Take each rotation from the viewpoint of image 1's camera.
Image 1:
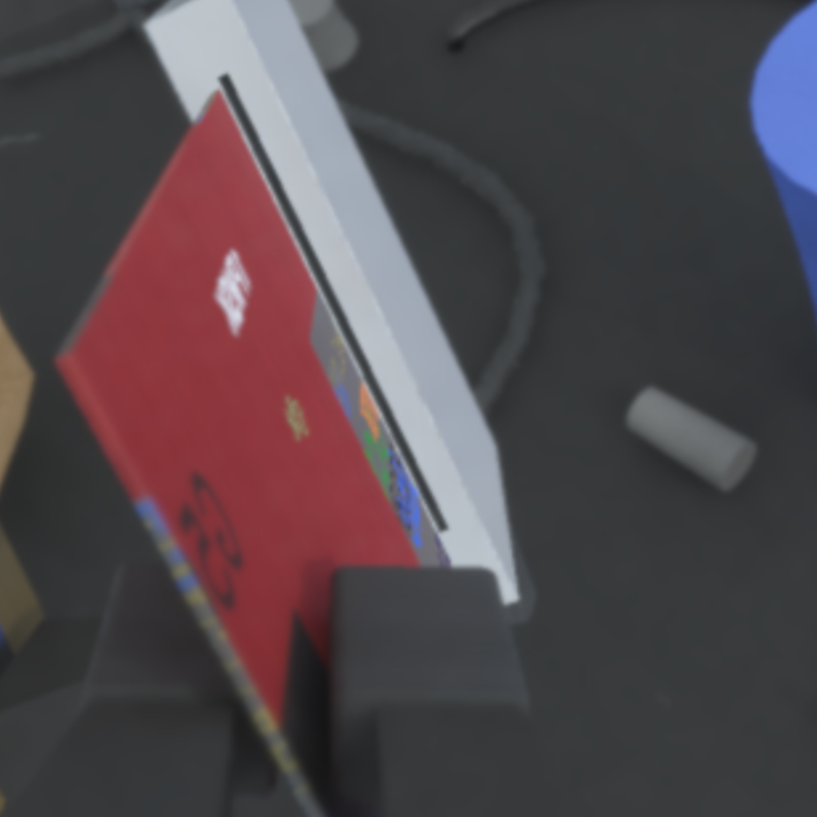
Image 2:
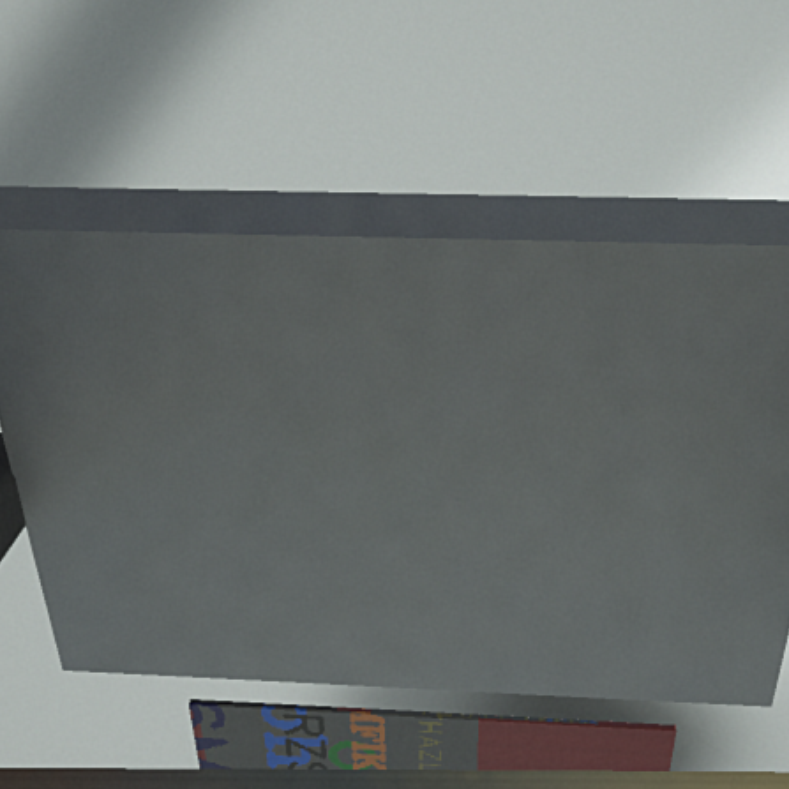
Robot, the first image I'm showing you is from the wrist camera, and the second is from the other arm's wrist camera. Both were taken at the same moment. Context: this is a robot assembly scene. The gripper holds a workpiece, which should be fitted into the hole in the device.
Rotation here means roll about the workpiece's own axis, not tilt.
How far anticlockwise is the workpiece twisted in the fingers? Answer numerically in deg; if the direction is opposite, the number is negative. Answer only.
+27
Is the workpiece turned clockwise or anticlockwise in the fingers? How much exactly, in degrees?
Anticlockwise, 27°
